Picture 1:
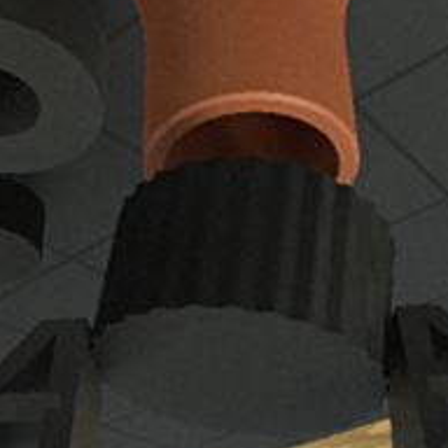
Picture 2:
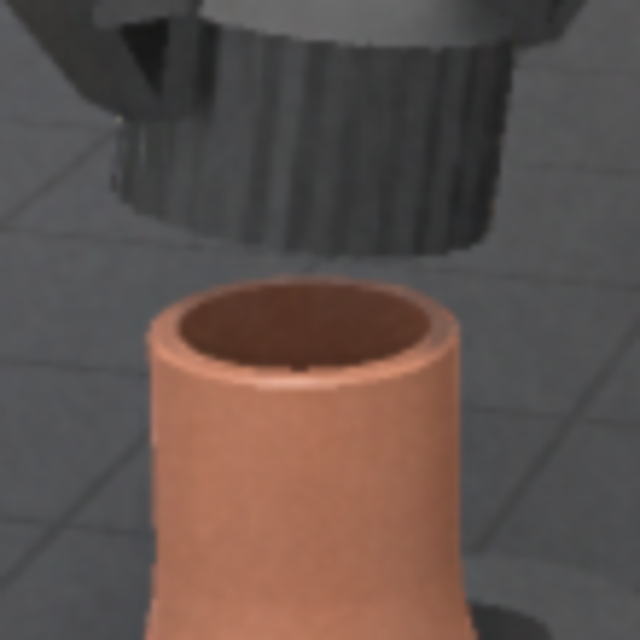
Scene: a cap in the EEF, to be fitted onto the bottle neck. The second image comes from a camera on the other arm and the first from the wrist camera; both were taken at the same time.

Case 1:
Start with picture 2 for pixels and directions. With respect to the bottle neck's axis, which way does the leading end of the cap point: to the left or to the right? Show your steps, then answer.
Leading end at (301, 205)
10 mm back along its center line: (317, 69)
If it were straight, that would be at (298, 70)
The difference has a component of 18.9 px to the right
At about 14.12 px/mm, that's 18.9 / 14.12 = 1.3 mm
Its rear end leans asin(1.3 / 10) = 7° that way, so its leading end points to the left
So: left
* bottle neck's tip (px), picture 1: (251, 172)
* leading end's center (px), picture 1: (255, 246)
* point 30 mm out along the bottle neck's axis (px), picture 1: (265, 445)
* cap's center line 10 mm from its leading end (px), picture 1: (244, 334)
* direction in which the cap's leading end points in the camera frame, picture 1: [0.11, -0.88, 0.46]
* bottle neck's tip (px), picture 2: (303, 325)
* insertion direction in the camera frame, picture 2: [0.02, 0.92, 0.40]
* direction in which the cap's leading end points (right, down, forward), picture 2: [-0.12, 0.94, 0.33]
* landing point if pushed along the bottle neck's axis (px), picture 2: (303, 325)
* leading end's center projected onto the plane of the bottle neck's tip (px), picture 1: (252, 172)
